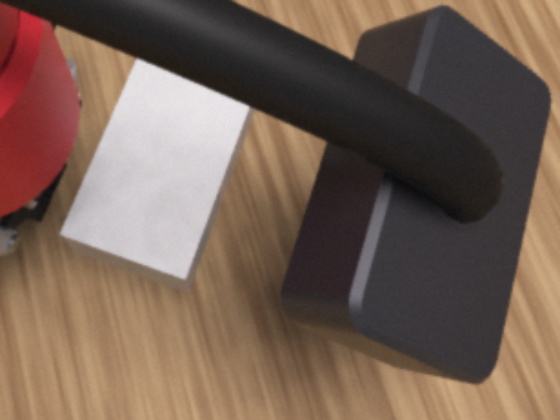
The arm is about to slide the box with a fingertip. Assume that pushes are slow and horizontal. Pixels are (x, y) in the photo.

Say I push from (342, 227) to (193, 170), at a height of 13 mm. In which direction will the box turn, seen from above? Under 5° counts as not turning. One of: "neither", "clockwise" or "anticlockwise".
neither
